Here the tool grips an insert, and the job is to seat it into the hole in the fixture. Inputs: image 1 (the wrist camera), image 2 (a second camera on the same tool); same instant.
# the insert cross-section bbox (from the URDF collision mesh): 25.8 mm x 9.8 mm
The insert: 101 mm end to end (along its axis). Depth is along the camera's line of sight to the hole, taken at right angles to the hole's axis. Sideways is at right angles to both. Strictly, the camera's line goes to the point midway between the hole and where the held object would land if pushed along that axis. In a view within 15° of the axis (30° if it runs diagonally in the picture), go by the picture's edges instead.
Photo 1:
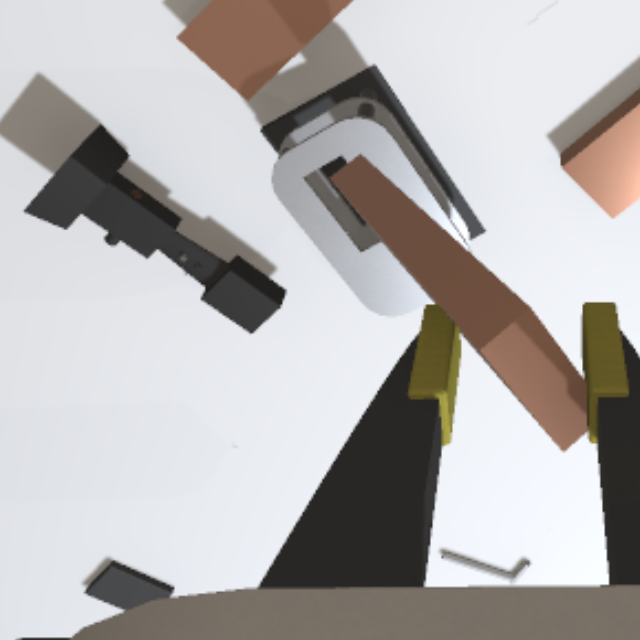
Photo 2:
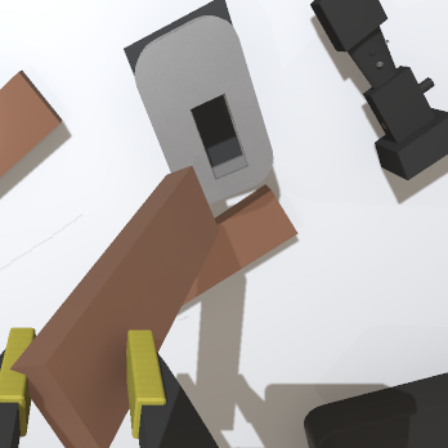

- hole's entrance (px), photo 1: x=351, y=205
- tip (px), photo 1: x=375, y=203
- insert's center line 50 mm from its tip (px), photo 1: x=440, y=270
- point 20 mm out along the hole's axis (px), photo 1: x=347, y=237
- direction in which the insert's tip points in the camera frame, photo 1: [-0.42, -0.34, 0.84]
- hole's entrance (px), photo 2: x=219, y=138
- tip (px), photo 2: x=193, y=203
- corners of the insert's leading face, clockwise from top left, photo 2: x=166, y=174, x=192, y=165, x=219, y=231, x=194, y=238
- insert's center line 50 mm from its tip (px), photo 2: x=143, y=280
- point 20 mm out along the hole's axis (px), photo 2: x=225, y=152
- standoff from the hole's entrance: 31.6 mm
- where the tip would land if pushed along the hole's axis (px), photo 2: x=189, y=176
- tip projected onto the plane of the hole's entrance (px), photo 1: x=379, y=155

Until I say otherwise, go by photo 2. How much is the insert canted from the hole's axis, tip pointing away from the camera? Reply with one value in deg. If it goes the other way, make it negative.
0

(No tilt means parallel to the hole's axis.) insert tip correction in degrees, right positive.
-19

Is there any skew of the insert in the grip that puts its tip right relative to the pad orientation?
yes

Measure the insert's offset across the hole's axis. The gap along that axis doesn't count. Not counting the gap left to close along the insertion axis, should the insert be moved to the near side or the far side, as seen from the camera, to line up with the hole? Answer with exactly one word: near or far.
near

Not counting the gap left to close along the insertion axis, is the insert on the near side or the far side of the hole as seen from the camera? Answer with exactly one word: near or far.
far

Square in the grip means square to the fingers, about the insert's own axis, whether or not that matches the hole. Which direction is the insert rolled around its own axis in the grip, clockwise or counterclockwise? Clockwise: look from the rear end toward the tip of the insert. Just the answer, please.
counterclockwise
